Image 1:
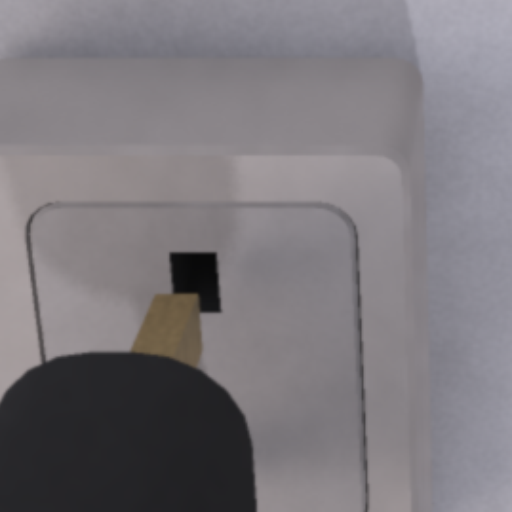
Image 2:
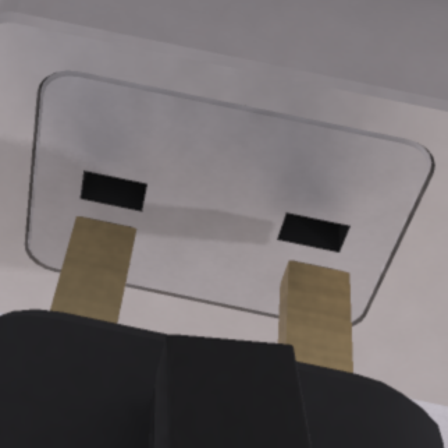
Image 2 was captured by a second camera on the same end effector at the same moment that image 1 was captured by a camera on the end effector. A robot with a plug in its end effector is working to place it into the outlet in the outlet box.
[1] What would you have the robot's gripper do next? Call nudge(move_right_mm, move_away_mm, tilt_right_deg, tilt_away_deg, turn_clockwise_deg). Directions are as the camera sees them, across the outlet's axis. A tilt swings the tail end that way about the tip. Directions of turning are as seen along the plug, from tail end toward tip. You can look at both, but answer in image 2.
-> nudge(-0.2, -0.1, 0, 0, 0)
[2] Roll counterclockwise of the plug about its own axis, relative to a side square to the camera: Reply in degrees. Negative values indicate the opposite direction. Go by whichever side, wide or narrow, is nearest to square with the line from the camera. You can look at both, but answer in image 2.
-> -6
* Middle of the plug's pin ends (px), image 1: [189, 414]
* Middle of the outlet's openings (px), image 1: [203, 375]
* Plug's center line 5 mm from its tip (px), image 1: [175, 454]
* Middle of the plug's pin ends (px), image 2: [209, 252]
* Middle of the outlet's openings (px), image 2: [213, 212]
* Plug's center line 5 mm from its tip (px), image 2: [204, 294]
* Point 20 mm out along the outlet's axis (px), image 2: [191, 391]
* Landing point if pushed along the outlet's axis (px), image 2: [214, 213]
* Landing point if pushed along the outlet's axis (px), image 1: [202, 377]
